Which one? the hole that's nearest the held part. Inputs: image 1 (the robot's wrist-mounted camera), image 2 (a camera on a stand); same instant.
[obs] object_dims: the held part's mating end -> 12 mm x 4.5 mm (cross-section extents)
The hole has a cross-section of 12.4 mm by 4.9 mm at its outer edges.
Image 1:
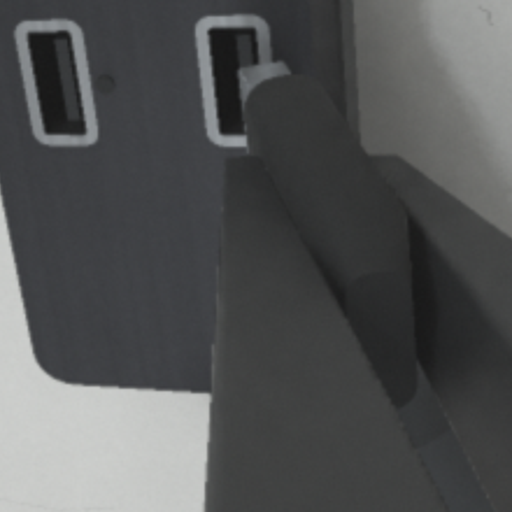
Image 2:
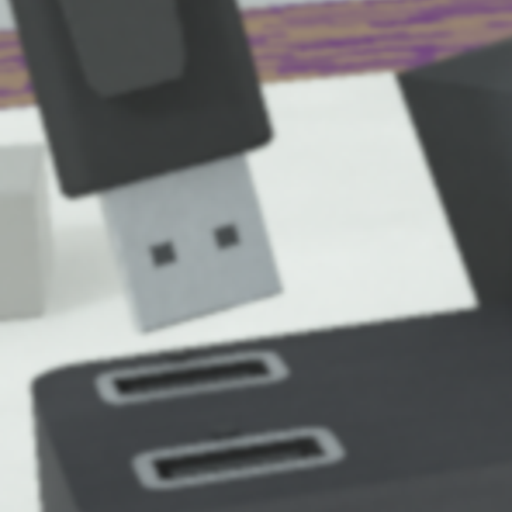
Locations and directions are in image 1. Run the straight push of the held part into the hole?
No. Swing the held part's back end 15 deg left and 15 deg to the far side, pivoting on its tip. Shift the held part 4.0 mm left and 1.0 mm to the near side. Then push it straight in.
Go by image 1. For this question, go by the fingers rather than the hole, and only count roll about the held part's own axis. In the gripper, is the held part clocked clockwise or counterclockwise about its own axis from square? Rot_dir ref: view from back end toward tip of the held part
counterclockwise
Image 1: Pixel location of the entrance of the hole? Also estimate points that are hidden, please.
(237, 82)
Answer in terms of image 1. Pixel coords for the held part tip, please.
(266, 121)
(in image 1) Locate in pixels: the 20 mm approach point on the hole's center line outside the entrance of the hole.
(199, 189)
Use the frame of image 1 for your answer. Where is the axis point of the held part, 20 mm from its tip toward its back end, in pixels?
(308, 201)
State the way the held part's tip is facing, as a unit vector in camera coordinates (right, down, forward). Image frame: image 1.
[-0.01, -0.38, 0.92]
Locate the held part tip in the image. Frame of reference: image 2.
(209, 315)
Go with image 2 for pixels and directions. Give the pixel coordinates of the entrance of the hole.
(192, 377)
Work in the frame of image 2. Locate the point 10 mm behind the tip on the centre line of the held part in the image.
(177, 196)
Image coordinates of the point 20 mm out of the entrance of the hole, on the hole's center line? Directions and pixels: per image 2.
(175, 134)
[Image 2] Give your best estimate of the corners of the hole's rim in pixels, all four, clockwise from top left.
(109, 378), (261, 357), (274, 375), (119, 398)
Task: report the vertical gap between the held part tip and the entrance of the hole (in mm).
3.8
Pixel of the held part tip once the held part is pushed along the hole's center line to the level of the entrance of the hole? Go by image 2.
(212, 360)
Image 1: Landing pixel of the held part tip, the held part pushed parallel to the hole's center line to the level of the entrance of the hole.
(272, 102)
